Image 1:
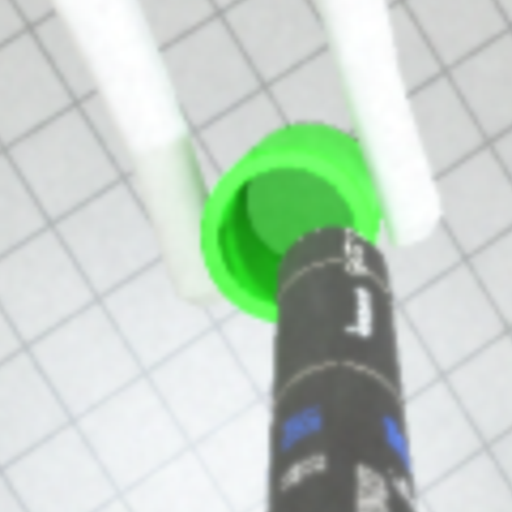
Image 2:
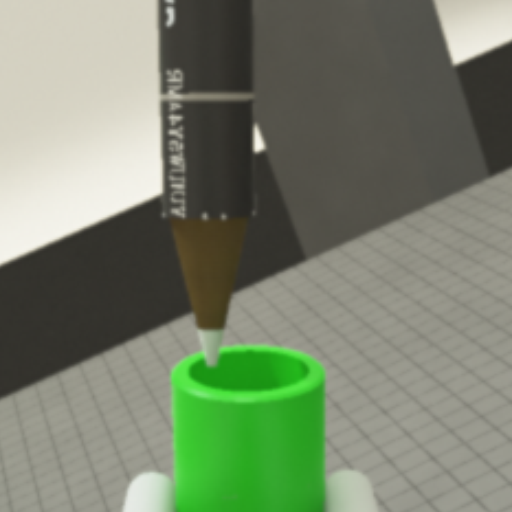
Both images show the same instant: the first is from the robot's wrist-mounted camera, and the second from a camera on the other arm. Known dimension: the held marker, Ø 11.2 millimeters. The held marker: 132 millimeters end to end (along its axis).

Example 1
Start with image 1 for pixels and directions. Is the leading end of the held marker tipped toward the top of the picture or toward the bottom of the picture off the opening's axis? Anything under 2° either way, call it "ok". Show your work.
Leading end at (331, 236)
50 mm back along its center line: (336, 374)
If it were straight, that would be at (310, 294)
The difference has a component of 80.9 px toward the bottom of the picture
At about 11.46 px/mm, that's 80.9 / 11.46 = 7.1 mm
Its back end leans asin(7.1 / 50) = 8° that way, so its leading end points toward the top of the picture
So: up
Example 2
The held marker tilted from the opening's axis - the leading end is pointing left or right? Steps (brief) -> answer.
Leading end at (331, 236)
50 mm back along its center line: (336, 374)
If it were straight, that would be at (310, 294)
The difference has a component of 25.8 px right
At about 11.46 px/mm, that's 25.8 / 11.46 = 2.3 mm
Its back end leans asin(2.3 / 50) = 3° that way, so its leading end points left
So: left
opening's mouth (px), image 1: (287, 236)
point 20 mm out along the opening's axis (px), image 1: (276, 256)
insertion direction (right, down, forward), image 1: [0.04, -0.13, 0.99]
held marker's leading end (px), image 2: (211, 365)
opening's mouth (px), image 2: (248, 370)
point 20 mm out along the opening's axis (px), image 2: (246, 209)
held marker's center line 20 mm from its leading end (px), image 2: (208, 202)
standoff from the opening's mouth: 0.2 mm
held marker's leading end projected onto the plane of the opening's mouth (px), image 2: (211, 366)
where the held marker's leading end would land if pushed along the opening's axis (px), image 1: (331, 236)
